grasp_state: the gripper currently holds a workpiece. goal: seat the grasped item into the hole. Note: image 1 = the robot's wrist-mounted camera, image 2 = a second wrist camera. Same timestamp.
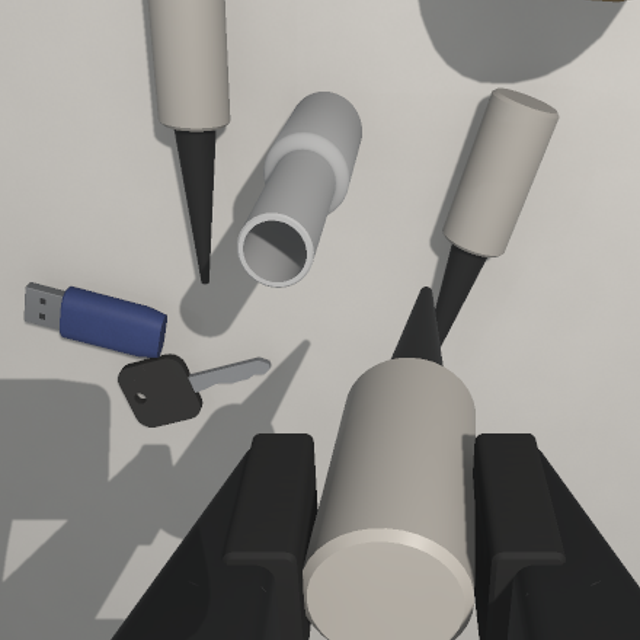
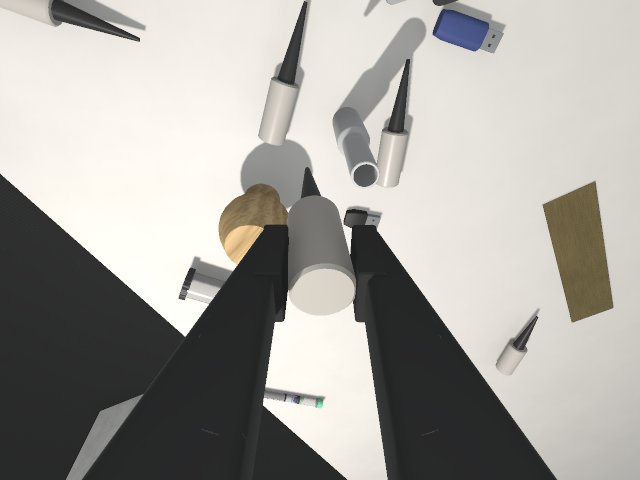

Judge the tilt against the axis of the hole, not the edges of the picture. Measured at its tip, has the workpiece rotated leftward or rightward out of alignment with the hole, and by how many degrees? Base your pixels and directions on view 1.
Rightward, 3°
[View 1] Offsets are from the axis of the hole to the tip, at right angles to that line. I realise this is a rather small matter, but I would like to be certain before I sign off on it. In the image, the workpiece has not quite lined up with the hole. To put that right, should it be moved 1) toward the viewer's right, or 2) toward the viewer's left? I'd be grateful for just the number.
2
